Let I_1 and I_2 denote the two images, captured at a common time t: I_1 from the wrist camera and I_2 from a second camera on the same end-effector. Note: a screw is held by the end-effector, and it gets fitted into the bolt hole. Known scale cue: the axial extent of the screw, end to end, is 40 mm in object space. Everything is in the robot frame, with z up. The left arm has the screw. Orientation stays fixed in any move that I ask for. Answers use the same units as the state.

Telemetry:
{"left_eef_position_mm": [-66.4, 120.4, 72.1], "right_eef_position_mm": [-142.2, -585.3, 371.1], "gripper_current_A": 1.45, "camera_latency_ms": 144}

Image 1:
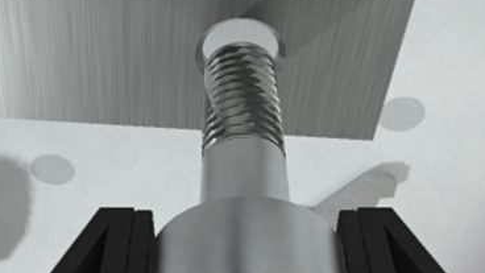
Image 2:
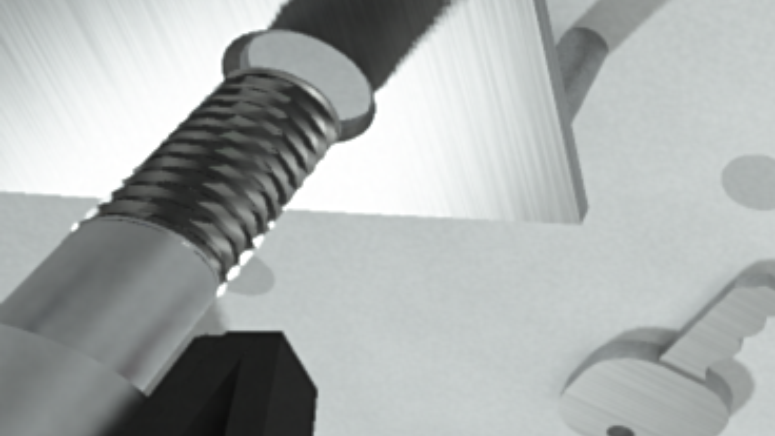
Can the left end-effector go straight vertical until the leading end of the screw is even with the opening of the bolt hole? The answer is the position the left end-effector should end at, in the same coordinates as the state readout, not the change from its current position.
[-66.4, 120.4, 69.2]
